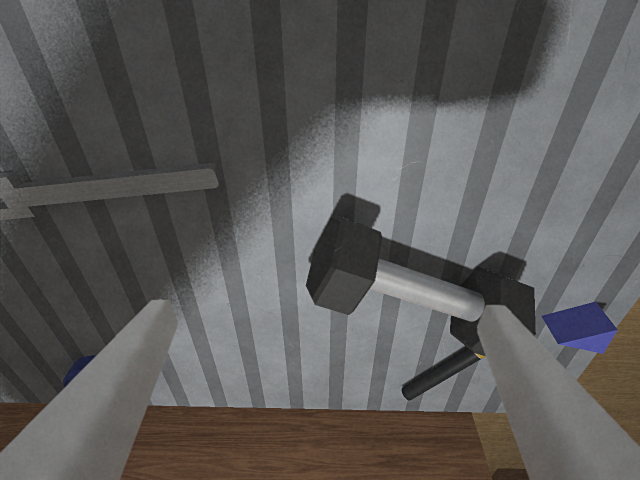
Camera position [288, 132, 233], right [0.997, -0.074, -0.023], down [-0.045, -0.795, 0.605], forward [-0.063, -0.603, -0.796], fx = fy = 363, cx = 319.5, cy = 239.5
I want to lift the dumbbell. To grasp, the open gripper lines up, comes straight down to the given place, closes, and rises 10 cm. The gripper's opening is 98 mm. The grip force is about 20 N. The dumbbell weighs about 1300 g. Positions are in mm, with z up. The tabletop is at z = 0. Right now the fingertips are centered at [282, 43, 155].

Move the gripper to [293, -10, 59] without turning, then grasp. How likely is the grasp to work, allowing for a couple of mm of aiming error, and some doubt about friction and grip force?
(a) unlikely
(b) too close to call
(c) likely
a

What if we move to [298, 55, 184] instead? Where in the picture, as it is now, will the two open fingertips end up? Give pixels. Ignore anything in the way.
[182, 370] and [606, 378]

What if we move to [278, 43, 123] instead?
[191, 250] and [443, 253]
